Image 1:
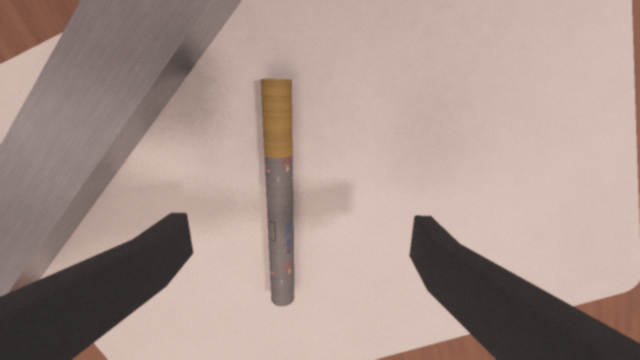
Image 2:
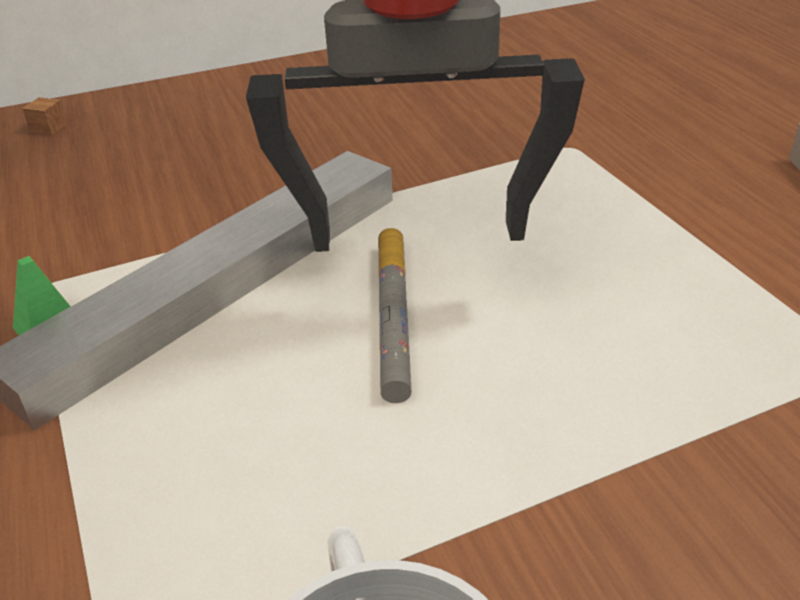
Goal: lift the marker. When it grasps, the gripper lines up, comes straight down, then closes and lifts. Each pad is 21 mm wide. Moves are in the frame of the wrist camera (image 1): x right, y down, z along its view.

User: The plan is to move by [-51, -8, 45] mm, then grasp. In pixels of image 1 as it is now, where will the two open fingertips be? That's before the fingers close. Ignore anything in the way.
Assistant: [142, 206] and [301, 208]

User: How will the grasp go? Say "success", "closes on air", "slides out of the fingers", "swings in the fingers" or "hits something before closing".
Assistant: success
